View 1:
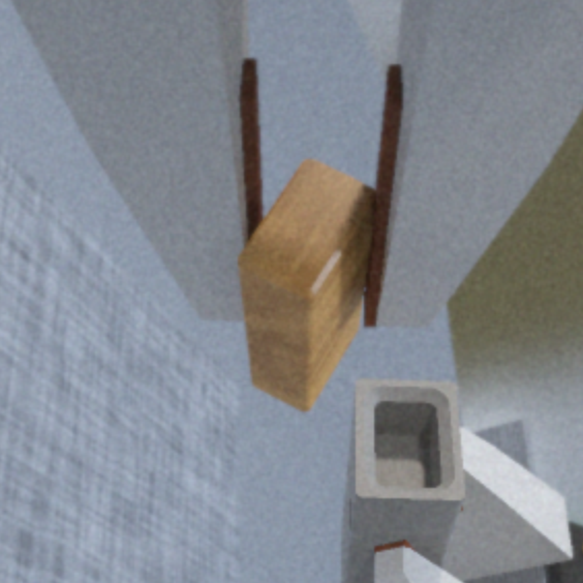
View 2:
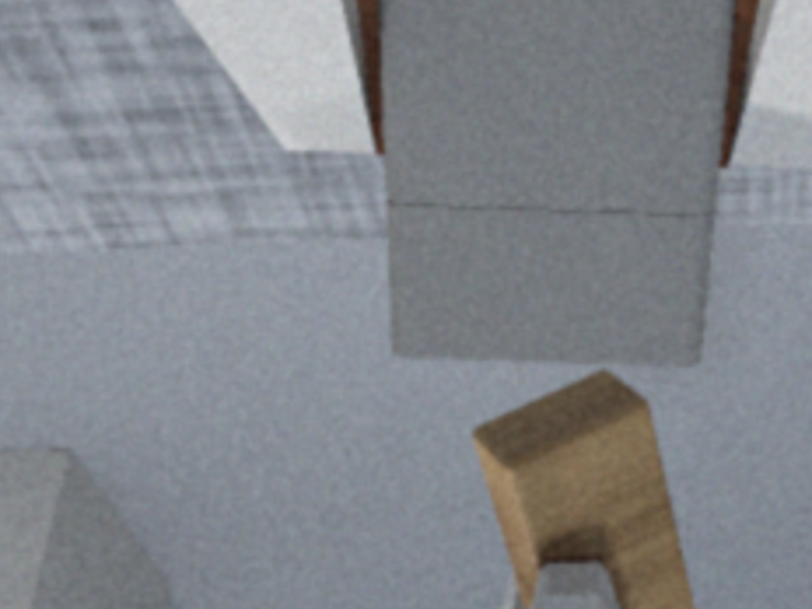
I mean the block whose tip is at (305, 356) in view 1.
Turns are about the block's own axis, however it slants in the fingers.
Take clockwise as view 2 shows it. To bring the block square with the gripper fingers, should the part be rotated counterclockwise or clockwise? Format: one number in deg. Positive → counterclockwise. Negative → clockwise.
-27
